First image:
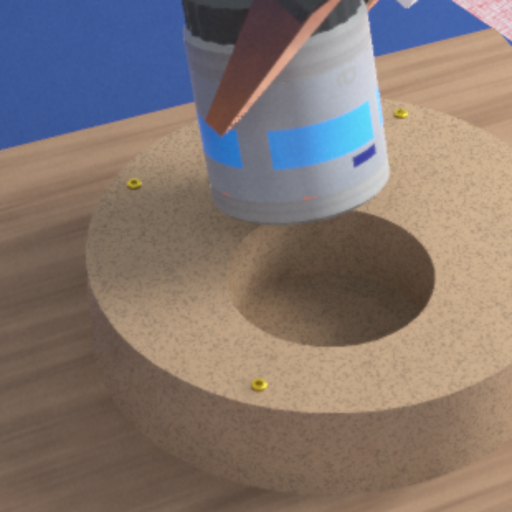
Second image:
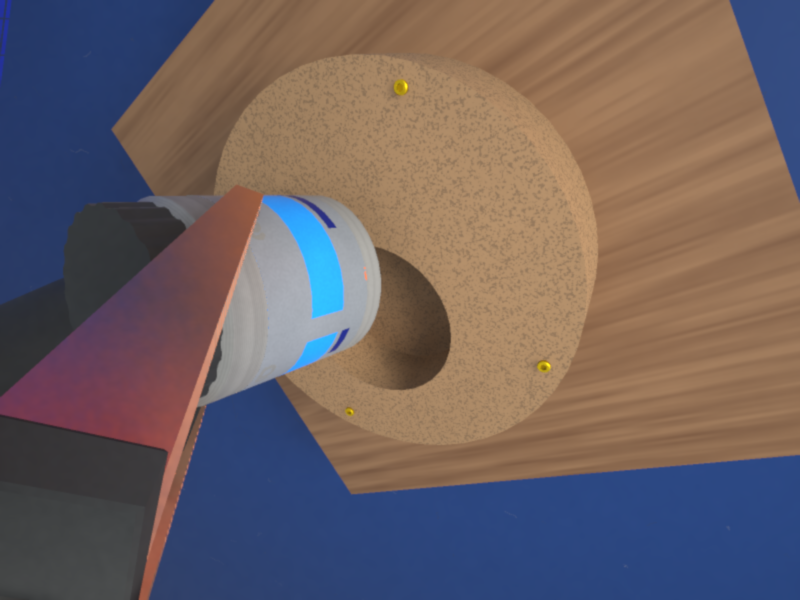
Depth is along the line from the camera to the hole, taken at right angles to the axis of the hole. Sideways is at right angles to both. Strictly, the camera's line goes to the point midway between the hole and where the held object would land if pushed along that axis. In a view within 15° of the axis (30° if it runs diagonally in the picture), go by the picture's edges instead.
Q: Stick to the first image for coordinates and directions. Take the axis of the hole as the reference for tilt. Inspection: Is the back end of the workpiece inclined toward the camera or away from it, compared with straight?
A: The back end is inclined 14.2° away from the camera.
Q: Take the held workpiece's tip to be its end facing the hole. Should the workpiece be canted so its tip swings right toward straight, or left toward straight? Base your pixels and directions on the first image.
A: Left
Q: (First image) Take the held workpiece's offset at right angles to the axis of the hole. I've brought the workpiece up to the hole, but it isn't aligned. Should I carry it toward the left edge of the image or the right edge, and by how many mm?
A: The right edge, 10 mm
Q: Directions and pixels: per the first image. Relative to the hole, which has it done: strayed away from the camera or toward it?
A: away
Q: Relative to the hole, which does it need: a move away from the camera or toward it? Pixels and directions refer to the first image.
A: toward
